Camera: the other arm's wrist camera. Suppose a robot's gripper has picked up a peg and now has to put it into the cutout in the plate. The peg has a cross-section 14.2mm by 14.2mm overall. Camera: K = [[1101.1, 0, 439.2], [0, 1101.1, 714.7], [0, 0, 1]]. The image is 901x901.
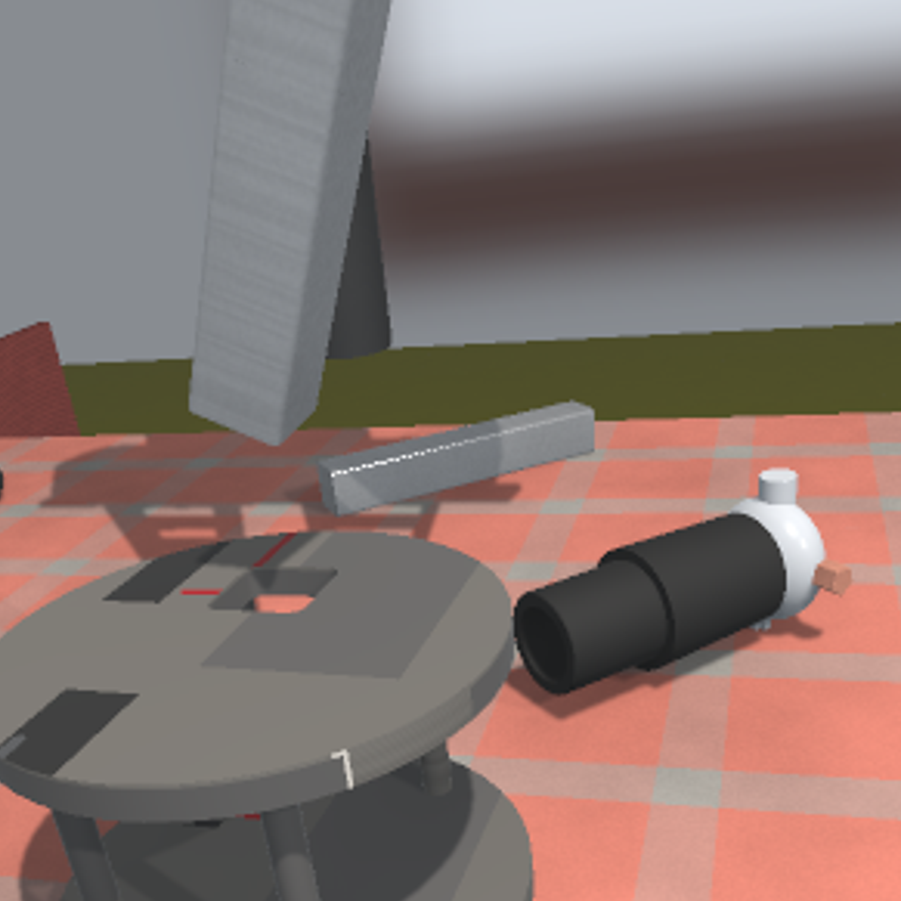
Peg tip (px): [253, 408]
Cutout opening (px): [273, 588]
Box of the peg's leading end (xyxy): [184, 371, 318, 447]
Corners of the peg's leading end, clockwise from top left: [184, 409], [232, 371], [318, 407], [276, 447]
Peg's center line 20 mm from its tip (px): [273, 272]
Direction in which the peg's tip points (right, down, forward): [-0.24, 0.69, 0.68]
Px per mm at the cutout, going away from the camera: 2.6
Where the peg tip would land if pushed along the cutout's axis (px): [286, 575]

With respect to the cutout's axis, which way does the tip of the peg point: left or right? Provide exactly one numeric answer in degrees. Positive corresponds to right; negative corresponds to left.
-17

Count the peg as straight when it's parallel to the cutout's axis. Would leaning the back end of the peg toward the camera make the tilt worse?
Yes

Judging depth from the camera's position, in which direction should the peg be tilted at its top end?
Away from the camera's position

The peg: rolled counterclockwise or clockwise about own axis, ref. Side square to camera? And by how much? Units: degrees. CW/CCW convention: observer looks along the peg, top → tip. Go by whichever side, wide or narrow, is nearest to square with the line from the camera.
Clockwise, 22°

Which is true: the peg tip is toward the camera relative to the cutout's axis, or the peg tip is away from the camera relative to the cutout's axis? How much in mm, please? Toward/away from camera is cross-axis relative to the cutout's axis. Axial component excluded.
Away, 4.0 mm

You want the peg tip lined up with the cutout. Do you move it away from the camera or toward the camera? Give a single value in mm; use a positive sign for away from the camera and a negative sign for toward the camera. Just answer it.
-4.0
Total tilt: 24°
